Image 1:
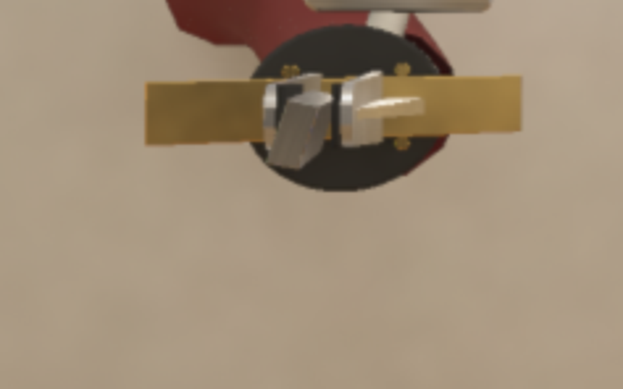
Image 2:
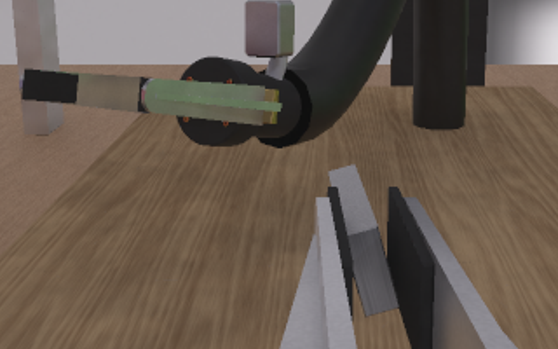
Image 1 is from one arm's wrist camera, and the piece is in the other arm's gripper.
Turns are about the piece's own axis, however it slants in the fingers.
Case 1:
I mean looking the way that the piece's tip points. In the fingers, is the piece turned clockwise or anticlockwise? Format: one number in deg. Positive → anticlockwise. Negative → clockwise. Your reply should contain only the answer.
+16
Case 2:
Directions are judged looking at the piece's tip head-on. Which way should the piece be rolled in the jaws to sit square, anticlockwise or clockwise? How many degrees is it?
16° anticlockwise
